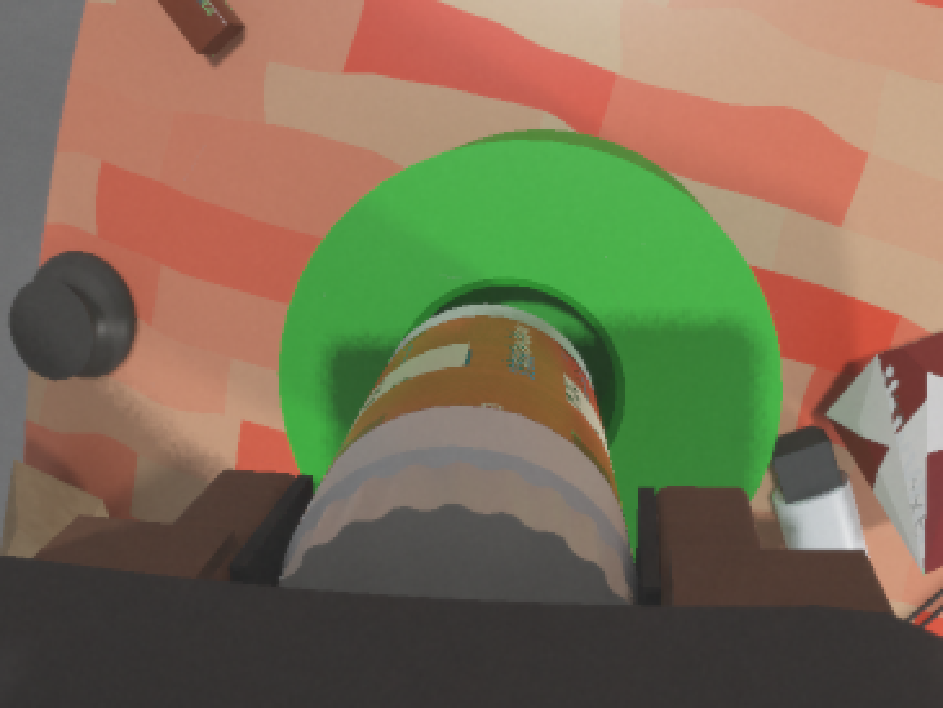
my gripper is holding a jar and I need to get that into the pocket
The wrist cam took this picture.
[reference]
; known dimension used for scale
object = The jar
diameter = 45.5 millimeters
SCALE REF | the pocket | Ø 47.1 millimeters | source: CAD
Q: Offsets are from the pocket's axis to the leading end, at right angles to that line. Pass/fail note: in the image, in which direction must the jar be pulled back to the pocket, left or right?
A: Right
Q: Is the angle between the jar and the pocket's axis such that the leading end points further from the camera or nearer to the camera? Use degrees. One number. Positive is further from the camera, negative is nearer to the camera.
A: 3
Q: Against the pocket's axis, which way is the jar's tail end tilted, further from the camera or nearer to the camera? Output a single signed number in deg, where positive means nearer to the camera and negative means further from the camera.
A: 3
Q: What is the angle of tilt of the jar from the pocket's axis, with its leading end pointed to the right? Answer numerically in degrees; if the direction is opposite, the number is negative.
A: -4
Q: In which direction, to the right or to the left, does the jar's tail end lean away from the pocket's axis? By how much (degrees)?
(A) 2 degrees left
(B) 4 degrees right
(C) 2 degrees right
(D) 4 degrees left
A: B
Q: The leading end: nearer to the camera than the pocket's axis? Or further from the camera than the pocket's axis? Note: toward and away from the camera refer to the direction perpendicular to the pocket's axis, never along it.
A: Further
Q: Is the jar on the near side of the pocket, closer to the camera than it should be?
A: No
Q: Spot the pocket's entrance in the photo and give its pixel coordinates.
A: (507,393)
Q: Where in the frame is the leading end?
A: (486,408)
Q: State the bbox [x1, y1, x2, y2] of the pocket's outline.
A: [401, 287, 616, 492]
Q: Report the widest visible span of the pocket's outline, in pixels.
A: 216 px
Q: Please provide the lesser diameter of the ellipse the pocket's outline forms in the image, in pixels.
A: 203 px
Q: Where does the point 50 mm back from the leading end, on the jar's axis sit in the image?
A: (473,503)
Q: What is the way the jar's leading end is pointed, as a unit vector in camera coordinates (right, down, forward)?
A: [-0.07, -0.24, 0.97]
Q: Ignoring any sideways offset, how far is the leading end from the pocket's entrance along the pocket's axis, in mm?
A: 6.6 mm
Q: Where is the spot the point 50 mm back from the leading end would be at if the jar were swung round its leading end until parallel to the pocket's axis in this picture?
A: (449,513)
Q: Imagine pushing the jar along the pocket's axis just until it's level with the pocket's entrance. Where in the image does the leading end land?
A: (490,398)
